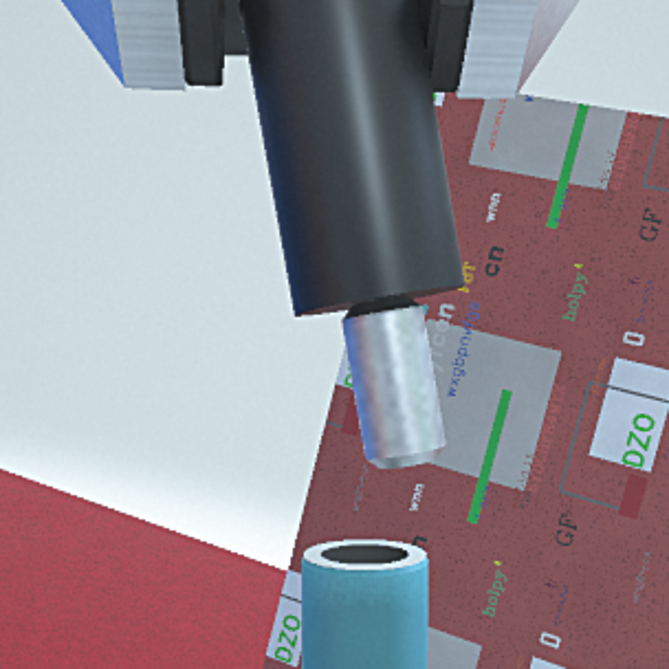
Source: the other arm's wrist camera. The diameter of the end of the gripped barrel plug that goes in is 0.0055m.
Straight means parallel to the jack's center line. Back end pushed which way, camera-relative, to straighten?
Toward the camera.
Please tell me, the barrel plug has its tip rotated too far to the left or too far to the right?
Too far to the right.
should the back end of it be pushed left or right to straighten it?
right
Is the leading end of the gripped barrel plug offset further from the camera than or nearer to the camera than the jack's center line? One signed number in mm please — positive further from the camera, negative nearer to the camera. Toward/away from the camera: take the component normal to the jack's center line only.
0.7
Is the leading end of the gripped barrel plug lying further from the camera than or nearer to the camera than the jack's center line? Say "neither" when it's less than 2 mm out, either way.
neither
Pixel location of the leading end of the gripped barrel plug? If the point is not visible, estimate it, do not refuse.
(407, 463)
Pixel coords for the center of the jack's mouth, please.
(364, 554)
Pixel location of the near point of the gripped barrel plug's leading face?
(408, 466)
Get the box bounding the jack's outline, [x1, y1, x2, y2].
[320, 544, 409, 565]
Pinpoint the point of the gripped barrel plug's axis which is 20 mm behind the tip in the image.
(356, 165)
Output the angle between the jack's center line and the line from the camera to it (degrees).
76
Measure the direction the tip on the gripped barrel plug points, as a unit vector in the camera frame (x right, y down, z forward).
[0.17, 0.98, 0.07]
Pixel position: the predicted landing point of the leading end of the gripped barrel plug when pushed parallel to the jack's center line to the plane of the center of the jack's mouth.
(407, 552)
